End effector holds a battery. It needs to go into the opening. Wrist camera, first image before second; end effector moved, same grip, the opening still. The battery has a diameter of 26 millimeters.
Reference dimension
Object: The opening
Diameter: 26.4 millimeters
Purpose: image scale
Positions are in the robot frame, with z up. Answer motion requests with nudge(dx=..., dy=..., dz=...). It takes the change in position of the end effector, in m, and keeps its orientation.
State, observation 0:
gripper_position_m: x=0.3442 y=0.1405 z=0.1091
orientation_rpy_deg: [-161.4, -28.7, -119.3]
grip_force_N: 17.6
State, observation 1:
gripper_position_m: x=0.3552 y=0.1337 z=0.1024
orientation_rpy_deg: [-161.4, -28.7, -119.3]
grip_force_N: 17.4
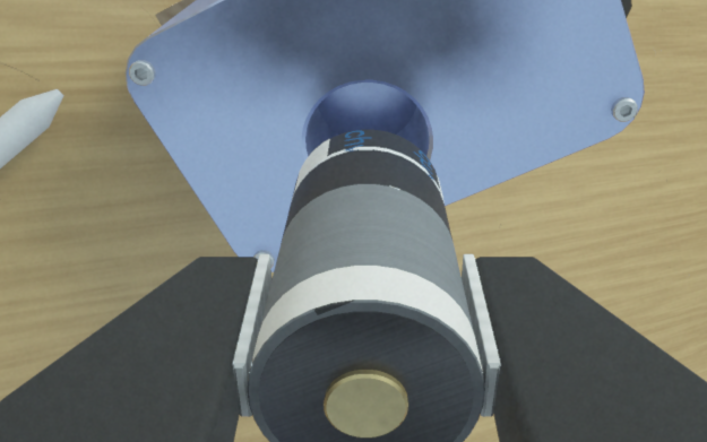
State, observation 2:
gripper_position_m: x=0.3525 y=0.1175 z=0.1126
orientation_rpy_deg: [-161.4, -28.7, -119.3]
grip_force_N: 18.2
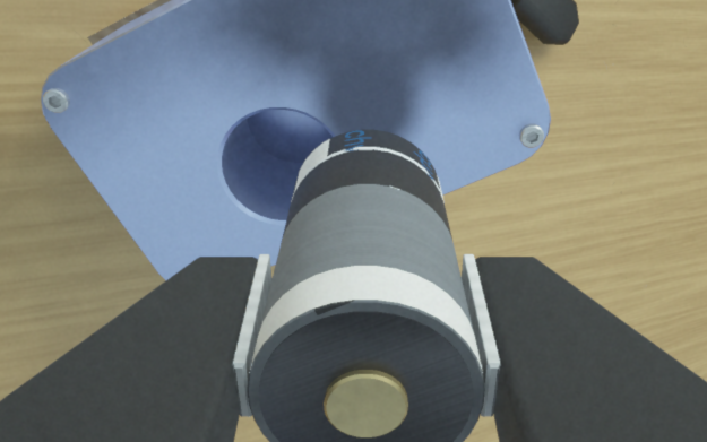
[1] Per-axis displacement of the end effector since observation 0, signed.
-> x=0.0083 y=-0.0230 z=0.0035

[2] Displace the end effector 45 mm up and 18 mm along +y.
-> nudge(dx=0.0000, dy=0.0180, dz=0.0450)
